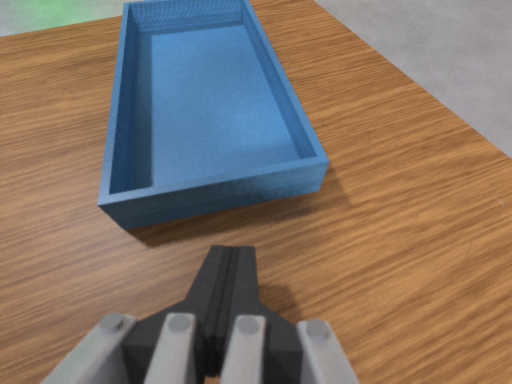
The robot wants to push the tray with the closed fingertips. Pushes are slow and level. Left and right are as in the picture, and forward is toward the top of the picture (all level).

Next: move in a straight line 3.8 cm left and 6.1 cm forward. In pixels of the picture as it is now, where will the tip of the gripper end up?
[165, 142]

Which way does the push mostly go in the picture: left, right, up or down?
up

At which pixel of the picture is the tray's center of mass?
[202, 83]

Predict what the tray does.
It slides, and turns clockwise by about 10° (seen from above).

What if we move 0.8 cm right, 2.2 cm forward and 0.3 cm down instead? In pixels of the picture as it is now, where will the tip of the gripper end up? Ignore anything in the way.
[255, 213]

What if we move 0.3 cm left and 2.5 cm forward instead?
[228, 204]

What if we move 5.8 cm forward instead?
[239, 146]

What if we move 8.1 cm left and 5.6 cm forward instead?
[76, 150]

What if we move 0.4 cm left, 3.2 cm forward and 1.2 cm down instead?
[230, 204]

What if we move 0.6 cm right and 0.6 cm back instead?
[249, 278]
